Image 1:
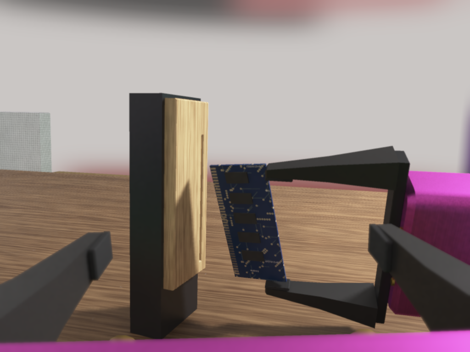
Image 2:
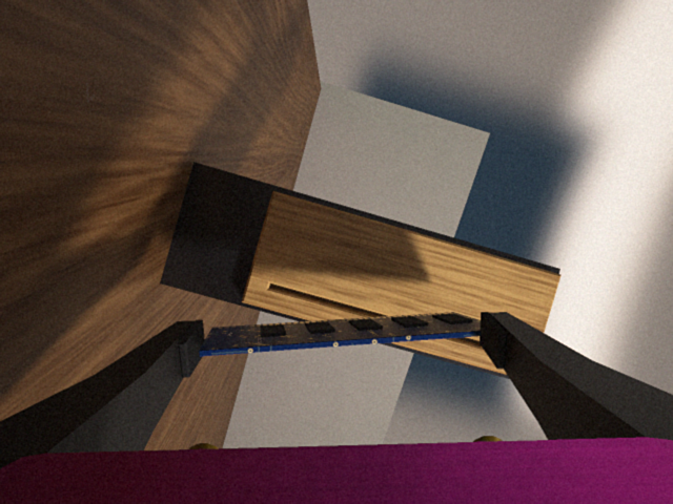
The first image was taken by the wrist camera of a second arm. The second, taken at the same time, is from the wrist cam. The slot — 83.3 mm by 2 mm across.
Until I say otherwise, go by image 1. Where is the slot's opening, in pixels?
[201, 199]
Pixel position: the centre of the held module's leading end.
[223, 223]
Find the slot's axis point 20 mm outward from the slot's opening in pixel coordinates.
[229, 202]
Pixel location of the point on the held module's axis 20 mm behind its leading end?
[251, 224]
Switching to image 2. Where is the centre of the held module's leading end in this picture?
[337, 321]
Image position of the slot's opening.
[378, 316]
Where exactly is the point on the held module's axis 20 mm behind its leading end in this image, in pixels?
[349, 331]
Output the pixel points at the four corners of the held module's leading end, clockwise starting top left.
[218, 326], [448, 312], [448, 316], [218, 331]
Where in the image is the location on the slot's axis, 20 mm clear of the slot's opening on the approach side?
[386, 326]
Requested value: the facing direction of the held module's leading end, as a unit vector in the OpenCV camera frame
[-0.16, 0.00, 0.99]
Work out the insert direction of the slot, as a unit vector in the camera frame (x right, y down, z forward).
[-0.06, -0.04, 1.00]
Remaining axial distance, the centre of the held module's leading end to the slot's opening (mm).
14.4 mm
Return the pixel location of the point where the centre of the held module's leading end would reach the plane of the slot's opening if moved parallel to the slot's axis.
[335, 314]
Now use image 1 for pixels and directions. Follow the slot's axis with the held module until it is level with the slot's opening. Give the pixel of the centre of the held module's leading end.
[203, 221]
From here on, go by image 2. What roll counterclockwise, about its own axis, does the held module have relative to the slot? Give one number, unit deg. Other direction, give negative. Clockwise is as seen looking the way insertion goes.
18
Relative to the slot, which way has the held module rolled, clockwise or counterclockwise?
counterclockwise
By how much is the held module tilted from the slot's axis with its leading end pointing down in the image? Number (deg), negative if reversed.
2
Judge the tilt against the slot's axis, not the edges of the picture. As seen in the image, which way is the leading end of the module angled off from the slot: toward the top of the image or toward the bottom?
bottom
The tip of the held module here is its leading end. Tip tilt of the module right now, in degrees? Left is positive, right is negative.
+6°
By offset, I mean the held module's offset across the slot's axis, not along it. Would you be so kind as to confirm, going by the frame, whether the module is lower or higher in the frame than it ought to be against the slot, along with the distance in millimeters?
Higher, 0.8 mm
